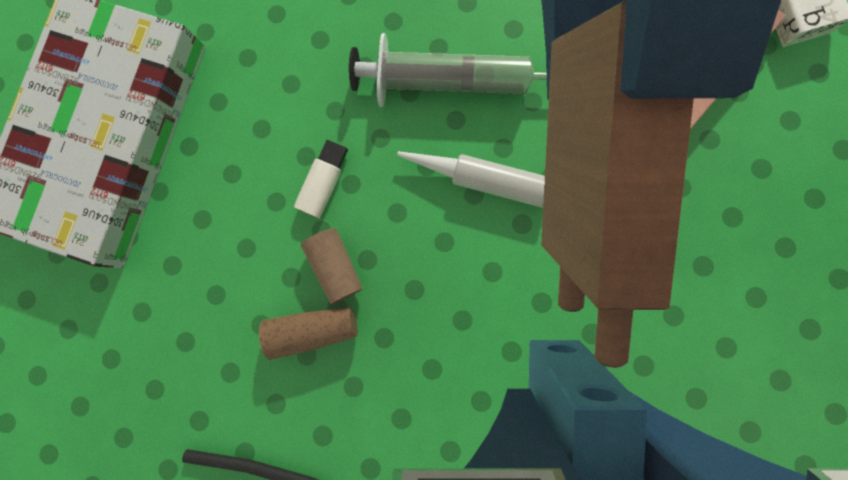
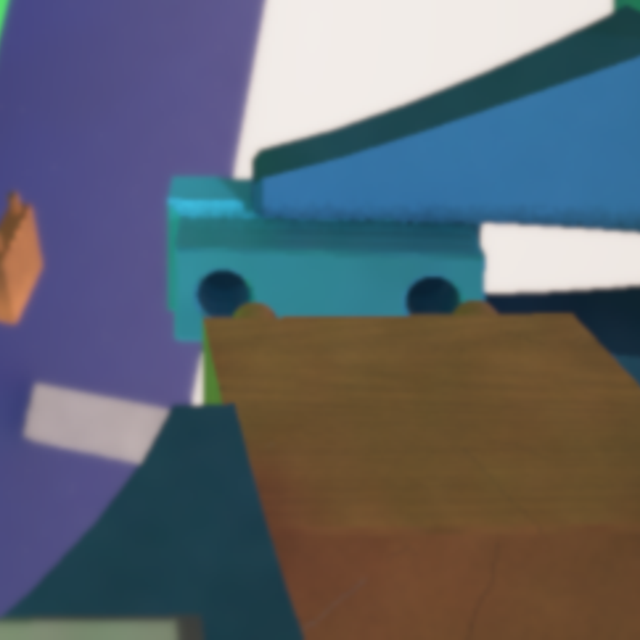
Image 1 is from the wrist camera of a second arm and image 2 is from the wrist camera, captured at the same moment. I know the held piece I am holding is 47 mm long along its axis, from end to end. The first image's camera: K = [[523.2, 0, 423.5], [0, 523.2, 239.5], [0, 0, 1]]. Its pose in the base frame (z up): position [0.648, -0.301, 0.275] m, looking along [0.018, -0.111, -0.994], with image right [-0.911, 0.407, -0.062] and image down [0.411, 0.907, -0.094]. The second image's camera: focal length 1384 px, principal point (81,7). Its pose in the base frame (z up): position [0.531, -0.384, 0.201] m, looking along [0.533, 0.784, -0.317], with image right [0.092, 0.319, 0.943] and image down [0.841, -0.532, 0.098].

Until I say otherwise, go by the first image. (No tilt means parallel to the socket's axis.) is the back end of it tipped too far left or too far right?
right
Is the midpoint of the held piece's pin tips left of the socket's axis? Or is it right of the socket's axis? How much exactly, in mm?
1.4 mm right
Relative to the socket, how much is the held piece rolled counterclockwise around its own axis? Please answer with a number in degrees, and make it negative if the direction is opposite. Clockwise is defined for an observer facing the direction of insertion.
0
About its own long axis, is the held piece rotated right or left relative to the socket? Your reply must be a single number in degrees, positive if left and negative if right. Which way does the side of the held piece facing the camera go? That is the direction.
0
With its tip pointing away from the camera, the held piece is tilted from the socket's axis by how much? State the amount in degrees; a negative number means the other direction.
7
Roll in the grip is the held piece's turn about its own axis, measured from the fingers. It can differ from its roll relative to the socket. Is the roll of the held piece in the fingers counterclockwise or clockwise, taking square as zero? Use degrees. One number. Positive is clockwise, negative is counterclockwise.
0
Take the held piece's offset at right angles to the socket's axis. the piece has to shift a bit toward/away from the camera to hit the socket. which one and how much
away, 2.7 mm
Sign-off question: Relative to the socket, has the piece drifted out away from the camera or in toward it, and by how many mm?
In toward the camera, 2.7 mm
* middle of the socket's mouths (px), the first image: (578,367)
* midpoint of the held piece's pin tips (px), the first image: (588,332)
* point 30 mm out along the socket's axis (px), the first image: (584,191)
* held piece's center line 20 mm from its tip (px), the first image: (597,211)
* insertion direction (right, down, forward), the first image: [0.00, 0.99, 0.12]
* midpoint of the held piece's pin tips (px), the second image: (363,321)
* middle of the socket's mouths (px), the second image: (327,299)
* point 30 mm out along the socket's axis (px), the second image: (346,430)
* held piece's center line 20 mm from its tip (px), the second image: (410,410)
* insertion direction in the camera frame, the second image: [0.12, -0.15, 0.98]
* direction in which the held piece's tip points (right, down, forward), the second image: [0.00, -0.15, 0.99]
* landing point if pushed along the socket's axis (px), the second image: (357,295)
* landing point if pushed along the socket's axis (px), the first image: (586,373)
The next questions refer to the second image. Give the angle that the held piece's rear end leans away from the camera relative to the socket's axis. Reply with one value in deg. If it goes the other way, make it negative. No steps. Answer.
1
